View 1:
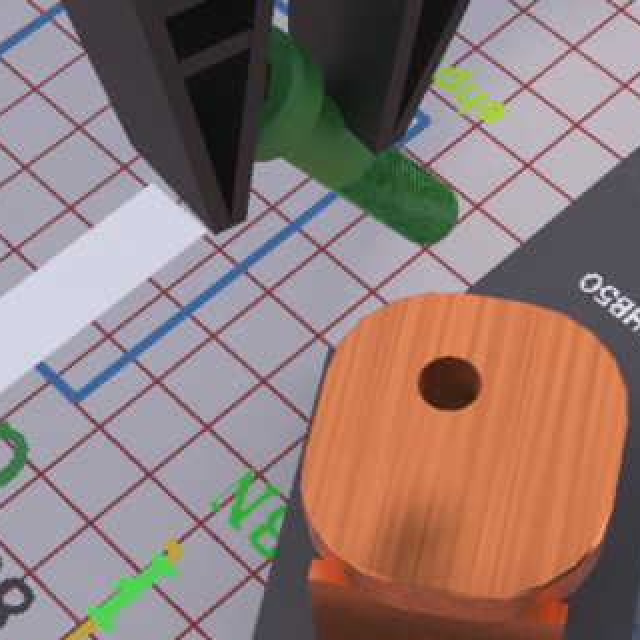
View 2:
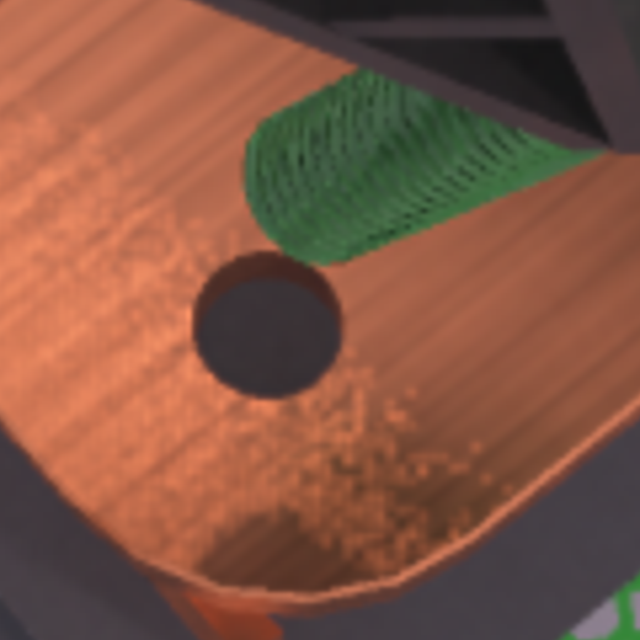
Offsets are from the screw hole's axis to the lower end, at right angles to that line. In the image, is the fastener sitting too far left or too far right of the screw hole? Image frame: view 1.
Left

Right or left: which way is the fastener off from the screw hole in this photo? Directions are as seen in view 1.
It's off to the left.

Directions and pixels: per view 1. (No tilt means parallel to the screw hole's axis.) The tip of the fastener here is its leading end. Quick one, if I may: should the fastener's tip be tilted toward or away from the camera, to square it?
Toward

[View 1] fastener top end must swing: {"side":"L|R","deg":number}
{"side":"R","deg":21}

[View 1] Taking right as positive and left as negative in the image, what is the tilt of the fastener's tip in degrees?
21°

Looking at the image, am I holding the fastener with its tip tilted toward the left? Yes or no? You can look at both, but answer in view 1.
No

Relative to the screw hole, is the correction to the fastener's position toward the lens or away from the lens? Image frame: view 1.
Away from the lens

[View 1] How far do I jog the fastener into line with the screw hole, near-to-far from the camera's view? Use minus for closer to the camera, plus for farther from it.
+1 mm
